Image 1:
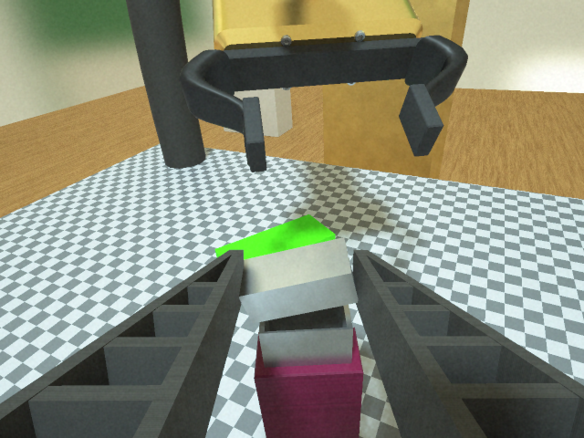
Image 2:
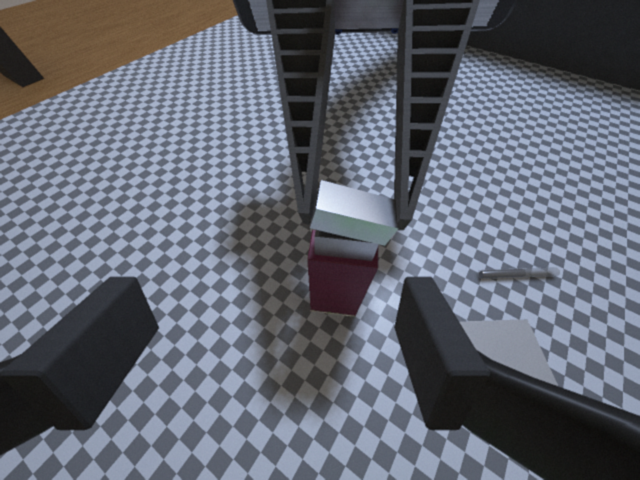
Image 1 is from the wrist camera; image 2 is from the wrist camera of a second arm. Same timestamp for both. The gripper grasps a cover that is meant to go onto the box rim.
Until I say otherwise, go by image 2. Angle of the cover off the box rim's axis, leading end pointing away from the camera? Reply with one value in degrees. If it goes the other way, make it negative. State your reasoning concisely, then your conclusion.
Leading end at [348, 223]
10 mm back along its center line: [356, 209]
If it were straight, that would be at [351, 209]
The difference has a component of 1.4 px further from the camera
At about 1.82 px/mm, that's 1.4 / 1.82 = 0.8 mm
Its top leans asin(0.8 / 10) = 5° that way, so its leading end points nearer to the camera
Answer: -5
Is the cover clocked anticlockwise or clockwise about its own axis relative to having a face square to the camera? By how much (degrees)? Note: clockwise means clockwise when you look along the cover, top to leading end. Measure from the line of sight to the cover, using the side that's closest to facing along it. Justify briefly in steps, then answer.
Across its leading end, its midline runs from [312, 214] to [383, 231]
Square to the camera, that would run from [315, 205] to [382, 240]
So it's rolled about 18° anticlockwise
Answer: Anticlockwise, 18°
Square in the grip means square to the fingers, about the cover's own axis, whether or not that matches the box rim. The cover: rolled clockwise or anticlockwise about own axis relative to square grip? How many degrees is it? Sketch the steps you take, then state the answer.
Across its leading end, its midline runs from [312, 214] to [383, 231]
Square in the fingers, that would run from [312, 213] to [383, 231]
So it's rolled about 1° anticlockwise
Answer: Anticlockwise, 1°
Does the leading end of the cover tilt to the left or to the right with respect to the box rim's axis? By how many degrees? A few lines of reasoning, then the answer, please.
Leading end at [348, 223]
10 mm back along its center line: [356, 209]
If it were straight, that would be at [351, 209]
The difference has a component of 4.7 px to the right
At about 2.35 px/mm, that's 4.7 / 2.35 = 2.0 mm
Its top leans asin(2.0 / 10) = 12° that way, so its leading end points to the left
Answer: Left, 12°
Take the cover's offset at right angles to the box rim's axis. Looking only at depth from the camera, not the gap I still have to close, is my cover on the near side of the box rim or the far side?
It's on the near side.
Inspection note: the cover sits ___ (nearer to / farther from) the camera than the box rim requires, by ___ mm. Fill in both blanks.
Nearer to, 2.2 mm
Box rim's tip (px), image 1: [305, 316]
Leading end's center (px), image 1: [304, 294]
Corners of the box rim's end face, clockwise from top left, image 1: [261, 304], [347, 300], [353, 329], [258, 333]
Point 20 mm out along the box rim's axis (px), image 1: [302, 271]
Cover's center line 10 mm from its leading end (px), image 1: [296, 273]
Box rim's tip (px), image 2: [347, 229]
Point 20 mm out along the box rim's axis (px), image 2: [352, 202]
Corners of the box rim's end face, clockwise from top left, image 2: [317, 215], [378, 222], [378, 243], [314, 236]
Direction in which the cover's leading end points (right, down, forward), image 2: [-0.23, 0.55, 0.81]
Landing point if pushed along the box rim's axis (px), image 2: [346, 232]
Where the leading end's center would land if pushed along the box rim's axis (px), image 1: [305, 311]
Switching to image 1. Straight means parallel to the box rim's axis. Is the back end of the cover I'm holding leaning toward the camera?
Yes.
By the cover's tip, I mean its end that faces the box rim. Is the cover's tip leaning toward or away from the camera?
It's leaning away from the camera.
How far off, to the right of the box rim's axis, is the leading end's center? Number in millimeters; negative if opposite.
0.1
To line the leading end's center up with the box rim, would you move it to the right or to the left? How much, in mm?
Left, 0.1 mm
